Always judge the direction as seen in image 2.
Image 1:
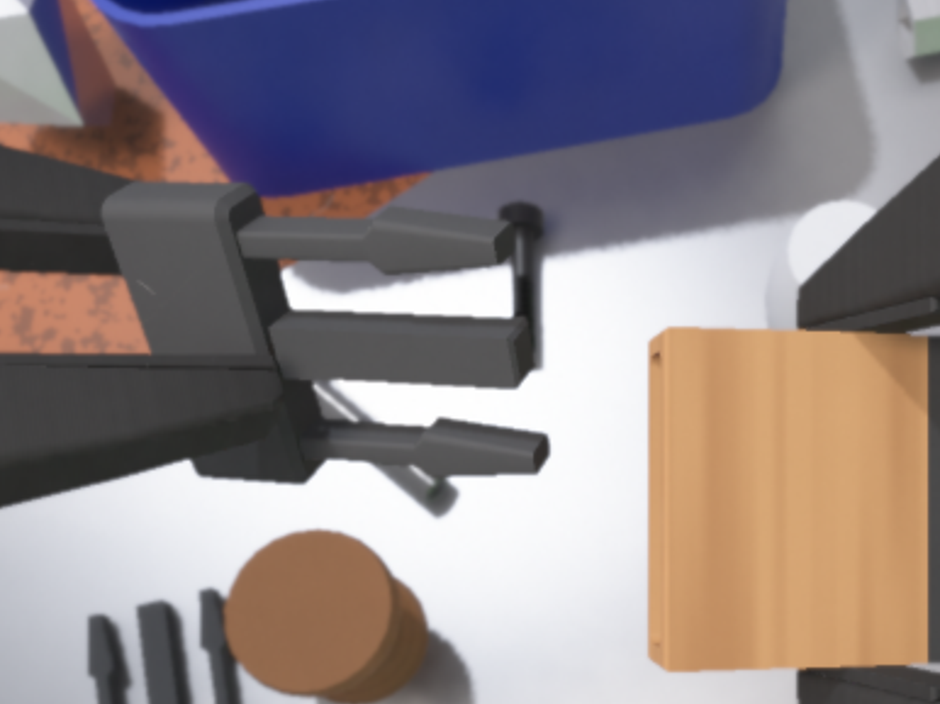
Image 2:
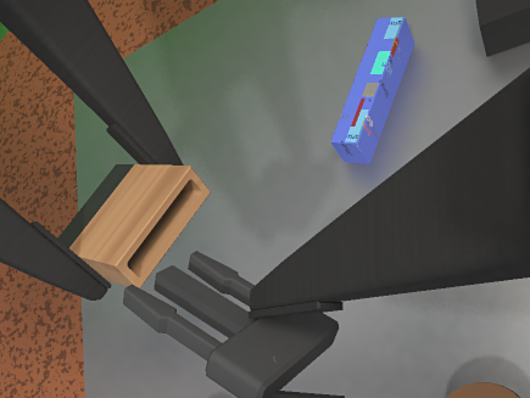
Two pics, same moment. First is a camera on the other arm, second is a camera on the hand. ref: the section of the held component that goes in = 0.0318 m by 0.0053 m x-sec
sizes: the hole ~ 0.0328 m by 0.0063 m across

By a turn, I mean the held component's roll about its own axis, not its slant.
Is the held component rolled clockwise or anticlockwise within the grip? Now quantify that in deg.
anticlockwise, 30.4°
